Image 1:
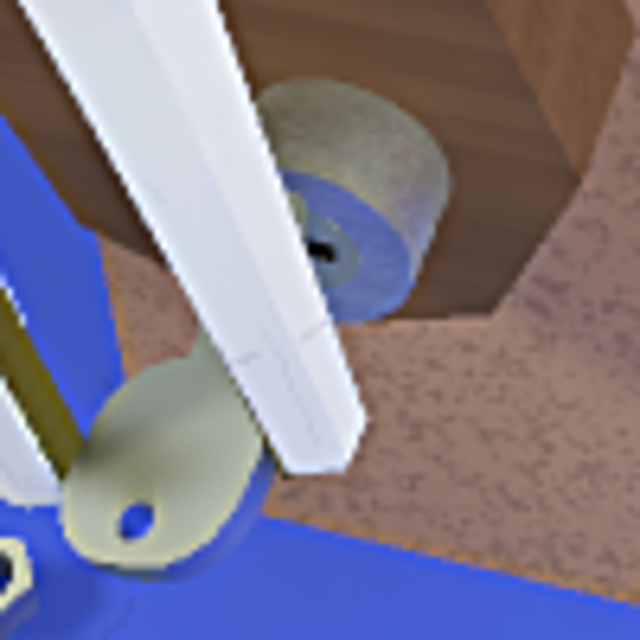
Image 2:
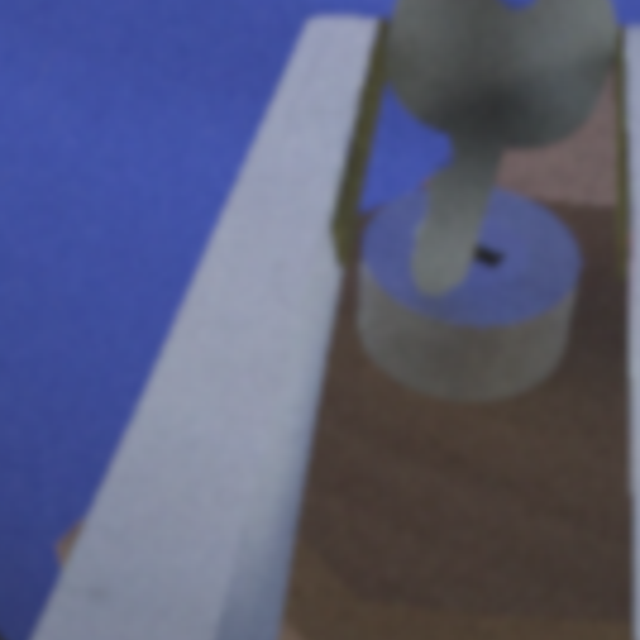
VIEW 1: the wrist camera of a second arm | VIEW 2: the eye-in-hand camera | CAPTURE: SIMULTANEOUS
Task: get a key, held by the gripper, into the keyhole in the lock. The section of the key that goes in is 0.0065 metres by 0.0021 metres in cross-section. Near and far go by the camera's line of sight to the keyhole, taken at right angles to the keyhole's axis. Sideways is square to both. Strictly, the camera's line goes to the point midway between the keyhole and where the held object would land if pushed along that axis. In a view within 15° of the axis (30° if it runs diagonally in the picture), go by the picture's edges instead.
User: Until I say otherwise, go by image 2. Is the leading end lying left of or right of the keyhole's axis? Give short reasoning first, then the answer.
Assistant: Leading end at [428, 289], keyhole at [471, 250]
Gap along the axis ≈ 1.6 mm
Pushed straight in, it lands at [427, 299]
Its miss has a component of 38.8 px left
Scale that way ≈ 9.4 px/mm
Offset = 38.8 / 9.4 = 4.1 mm
Answer: left
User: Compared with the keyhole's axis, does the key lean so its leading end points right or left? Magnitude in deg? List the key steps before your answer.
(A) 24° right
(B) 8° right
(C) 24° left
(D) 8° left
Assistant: Leading end at [428, 289]
30 mm back along its center line: [500, 42]
If it were straight, that would be at [451, 60]
The difference has a component of 47.1 px right
At about 10.79 px/mm, that's 47.1 / 10.79 = 4.4 mm
Its back end leans asin(4.4 / 30) = 8° that way, so its leading end points left
Answer: D
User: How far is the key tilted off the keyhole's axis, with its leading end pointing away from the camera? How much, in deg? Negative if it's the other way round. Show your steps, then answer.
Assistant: Leading end at [428, 289]
30 mm back along its center line: [500, 42]
If it were straight, that would be at [451, 60]
The difference has a component of 30.7 px away from the camera
At about 5.72 px/mm, that's 30.7 / 5.72 = 5.4 mm
Its back end leans asin(5.4 / 30) = 10° that way, so its leading end points towards the camera
Answer: -10
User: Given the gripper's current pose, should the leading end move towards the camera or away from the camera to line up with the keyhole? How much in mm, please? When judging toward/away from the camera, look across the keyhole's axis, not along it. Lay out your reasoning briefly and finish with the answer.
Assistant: Image 2: leading end at [428, 289], keyhole at [471, 250]
Image 1: leading end at [294, 198], keyhole at [303, 247]
Let g be the gap along the axis, d the offset away from image 2's camera, and s the offset to the right in image 2
s ≈ -4.1 mm
In image 2 it looks -4.8 mm out along the axis: 0.73 g + 0.68 d + 0.01 s = -4.8
In image 1 it looks -2.9 mm across the axis (right is positive): 0.68 d - 0.73 s = -2.9
Solving: g = 1.6 mm, d = -8.7 mm
Answer: away, 8.7 mm
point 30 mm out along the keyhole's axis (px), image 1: [194, 482]
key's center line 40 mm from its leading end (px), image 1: [128, 566]
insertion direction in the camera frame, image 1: [0.26, -0.63, 0.73]
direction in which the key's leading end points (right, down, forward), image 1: [0.32, -0.77, 0.55]
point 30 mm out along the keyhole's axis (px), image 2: [498, 31]
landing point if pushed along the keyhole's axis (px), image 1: [300, 186]
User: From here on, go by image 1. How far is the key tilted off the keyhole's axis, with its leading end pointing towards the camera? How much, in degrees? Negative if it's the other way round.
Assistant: 13
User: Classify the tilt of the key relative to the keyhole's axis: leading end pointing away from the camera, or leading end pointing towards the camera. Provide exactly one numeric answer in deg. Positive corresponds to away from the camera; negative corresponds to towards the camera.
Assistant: -13
